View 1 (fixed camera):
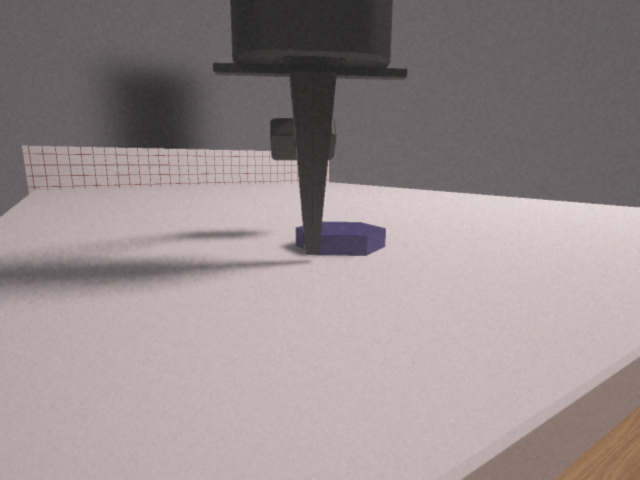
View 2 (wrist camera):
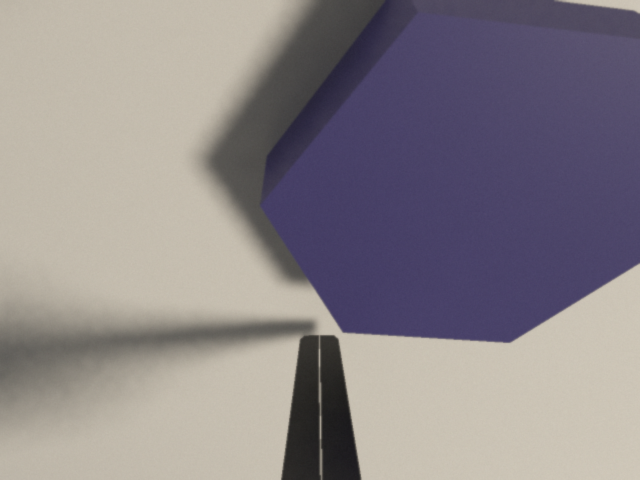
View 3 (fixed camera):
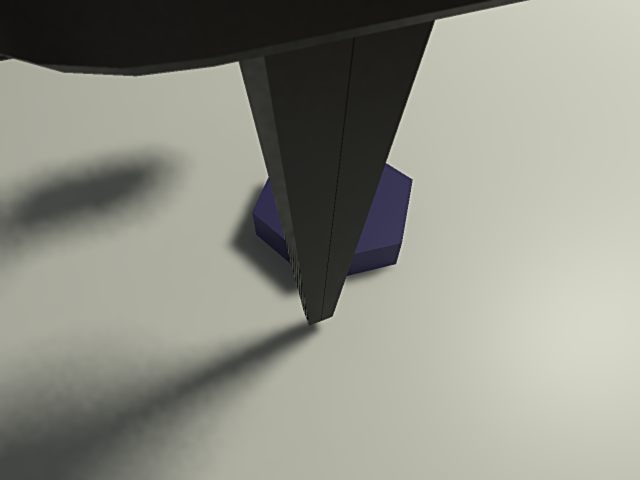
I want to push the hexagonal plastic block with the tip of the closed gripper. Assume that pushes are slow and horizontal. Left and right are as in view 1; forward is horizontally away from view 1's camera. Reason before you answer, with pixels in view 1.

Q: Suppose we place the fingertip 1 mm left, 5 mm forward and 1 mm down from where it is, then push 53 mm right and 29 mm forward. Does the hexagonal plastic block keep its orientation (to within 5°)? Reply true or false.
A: Center of mass: (340, 237)
Path: (310, 253) to (375, 245)
Looking along the push, its line passes 29 mm right of the center of mass.
Pushing on the right turns it counterclockwise.
Answer: false
